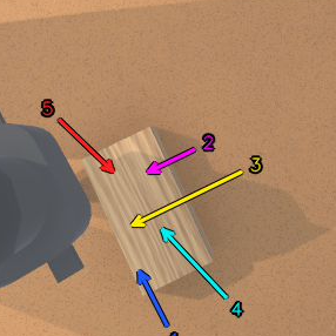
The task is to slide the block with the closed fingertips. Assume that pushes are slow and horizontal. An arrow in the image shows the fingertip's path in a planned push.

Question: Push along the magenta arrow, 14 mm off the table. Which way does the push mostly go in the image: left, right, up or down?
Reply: left

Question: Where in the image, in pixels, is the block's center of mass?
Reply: [148, 207]

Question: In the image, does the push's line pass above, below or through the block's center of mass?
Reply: Above it

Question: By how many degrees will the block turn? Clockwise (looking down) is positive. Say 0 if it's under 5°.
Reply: -21
